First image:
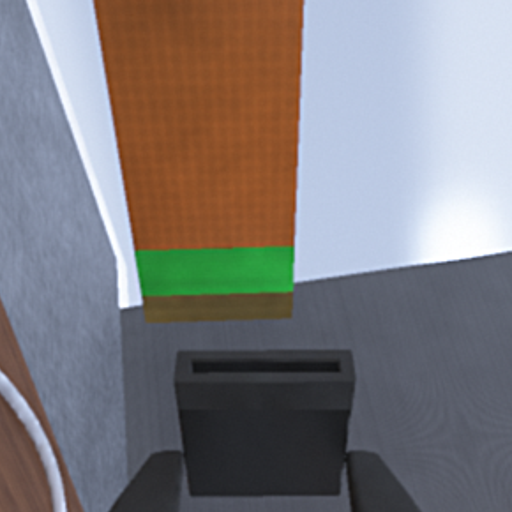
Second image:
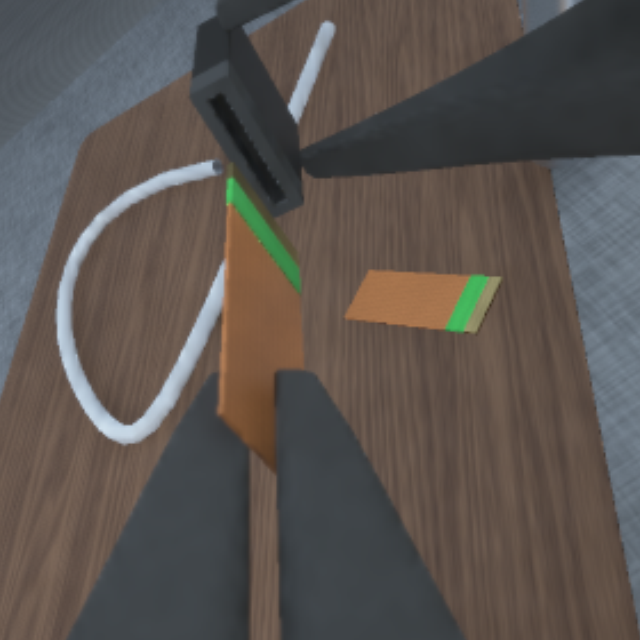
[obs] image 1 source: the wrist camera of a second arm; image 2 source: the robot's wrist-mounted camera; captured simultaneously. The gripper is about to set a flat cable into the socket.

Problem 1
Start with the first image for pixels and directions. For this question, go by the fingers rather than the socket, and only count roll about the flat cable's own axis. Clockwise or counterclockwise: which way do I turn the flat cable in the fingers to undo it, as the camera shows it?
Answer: clockwise

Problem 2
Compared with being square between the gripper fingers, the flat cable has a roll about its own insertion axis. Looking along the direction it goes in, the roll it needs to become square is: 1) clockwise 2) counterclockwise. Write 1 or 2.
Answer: 1

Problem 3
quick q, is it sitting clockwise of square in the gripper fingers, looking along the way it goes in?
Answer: no

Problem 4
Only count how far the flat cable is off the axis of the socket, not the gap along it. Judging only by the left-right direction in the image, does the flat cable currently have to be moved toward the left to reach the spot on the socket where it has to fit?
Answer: No

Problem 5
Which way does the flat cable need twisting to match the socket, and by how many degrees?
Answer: Clockwise, 3°

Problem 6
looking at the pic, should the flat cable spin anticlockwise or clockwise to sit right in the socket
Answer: clockwise

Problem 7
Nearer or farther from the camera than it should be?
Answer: farther
